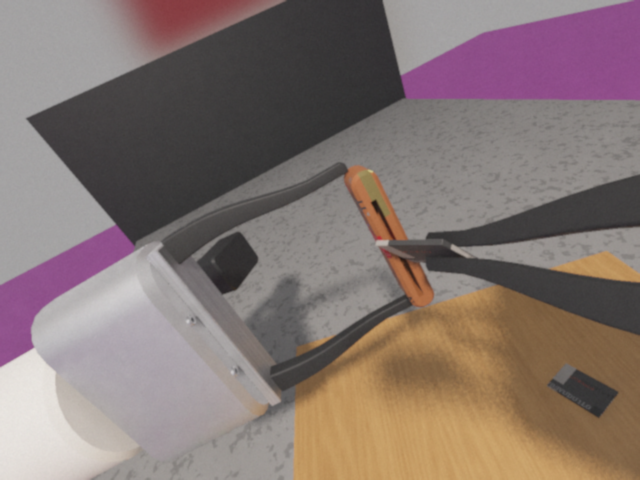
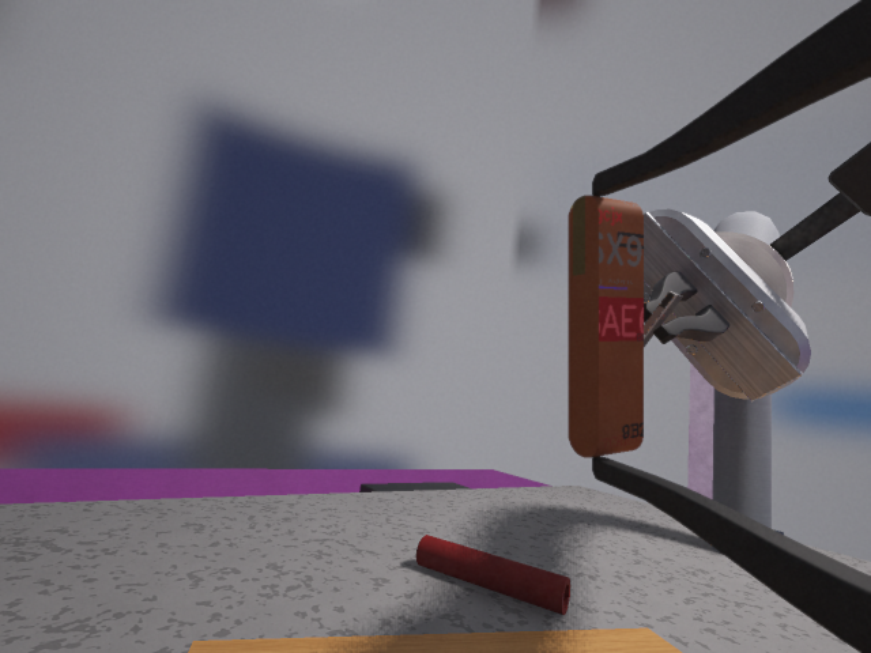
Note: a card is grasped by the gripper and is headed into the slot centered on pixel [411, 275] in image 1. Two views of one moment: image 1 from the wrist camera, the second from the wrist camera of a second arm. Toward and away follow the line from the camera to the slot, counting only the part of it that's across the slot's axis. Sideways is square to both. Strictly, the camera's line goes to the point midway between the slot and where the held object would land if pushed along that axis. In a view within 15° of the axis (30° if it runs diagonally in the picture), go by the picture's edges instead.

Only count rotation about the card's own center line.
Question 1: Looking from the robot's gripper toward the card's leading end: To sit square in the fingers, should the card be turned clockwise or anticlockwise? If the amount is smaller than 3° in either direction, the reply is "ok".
anticlockwise
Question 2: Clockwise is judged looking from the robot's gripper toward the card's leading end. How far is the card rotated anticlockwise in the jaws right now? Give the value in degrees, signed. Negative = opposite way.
-17
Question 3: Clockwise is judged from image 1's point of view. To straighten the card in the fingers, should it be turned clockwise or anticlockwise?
anticlockwise
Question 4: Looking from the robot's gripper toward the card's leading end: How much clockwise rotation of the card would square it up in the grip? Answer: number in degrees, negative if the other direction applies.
-17
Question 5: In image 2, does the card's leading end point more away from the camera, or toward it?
toward
